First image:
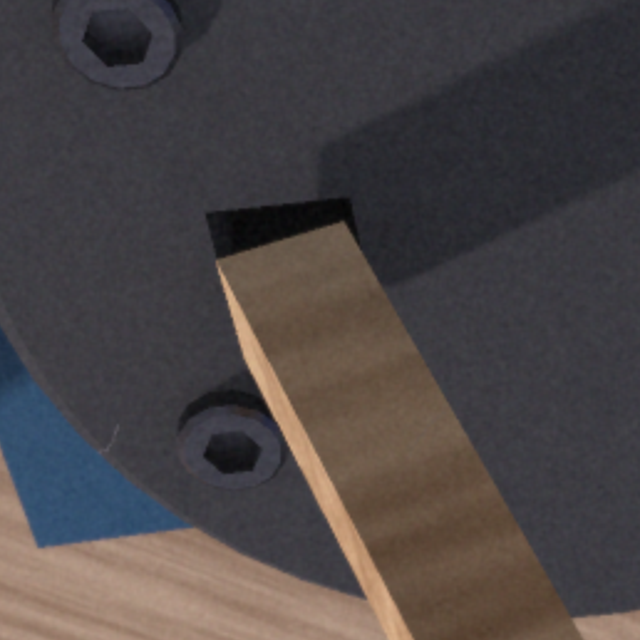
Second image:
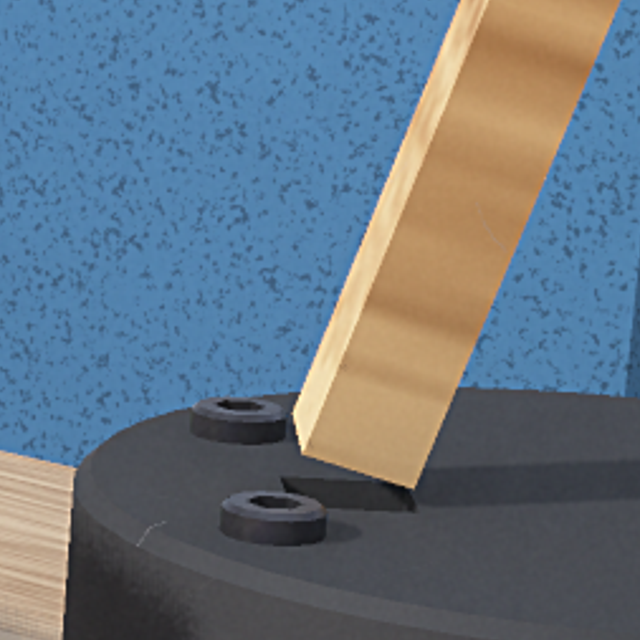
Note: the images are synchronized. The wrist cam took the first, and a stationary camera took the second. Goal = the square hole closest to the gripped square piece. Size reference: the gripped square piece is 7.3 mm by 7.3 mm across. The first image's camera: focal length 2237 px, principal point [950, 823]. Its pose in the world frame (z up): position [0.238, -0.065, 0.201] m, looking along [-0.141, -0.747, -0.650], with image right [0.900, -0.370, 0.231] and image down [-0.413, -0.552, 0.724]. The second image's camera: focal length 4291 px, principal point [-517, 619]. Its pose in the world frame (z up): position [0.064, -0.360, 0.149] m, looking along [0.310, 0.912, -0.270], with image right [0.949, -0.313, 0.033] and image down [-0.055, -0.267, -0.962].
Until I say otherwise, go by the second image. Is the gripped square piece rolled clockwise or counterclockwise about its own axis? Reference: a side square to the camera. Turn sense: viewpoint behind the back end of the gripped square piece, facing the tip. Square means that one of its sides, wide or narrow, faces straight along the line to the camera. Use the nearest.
Counterclockwise

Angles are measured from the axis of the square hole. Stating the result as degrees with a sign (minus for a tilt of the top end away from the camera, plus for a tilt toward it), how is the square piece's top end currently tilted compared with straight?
+6°

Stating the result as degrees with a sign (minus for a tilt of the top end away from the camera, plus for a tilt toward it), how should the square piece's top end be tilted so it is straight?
-6°

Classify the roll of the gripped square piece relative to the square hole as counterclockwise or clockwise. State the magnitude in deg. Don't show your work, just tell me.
Counterclockwise, 1°

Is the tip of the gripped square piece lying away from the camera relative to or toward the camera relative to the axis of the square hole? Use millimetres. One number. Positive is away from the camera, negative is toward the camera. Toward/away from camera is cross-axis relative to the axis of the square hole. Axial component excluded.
0.1

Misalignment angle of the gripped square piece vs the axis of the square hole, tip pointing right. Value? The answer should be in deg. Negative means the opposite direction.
-16

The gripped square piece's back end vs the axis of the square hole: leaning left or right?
Right
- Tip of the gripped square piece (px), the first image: [293, 291]
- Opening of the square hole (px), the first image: [292, 265]
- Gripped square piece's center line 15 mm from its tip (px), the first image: [388, 466]
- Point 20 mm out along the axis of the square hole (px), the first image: [307, 484]
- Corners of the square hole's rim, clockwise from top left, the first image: [204, 212], [350, 196], [374, 315], [235, 331]
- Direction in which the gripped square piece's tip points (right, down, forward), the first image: [-0.48, -0.74, 0.48]
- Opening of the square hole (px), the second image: [348, 494]
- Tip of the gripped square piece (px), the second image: [352, 450]
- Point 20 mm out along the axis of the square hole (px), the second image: [377, 179]
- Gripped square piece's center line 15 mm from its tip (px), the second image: [442, 233]
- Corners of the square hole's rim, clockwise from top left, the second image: [279, 476], [405, 483], [420, 513], [290, 506]
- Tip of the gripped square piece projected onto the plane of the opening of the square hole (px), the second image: [348, 494]
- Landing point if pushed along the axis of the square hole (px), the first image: [291, 263]
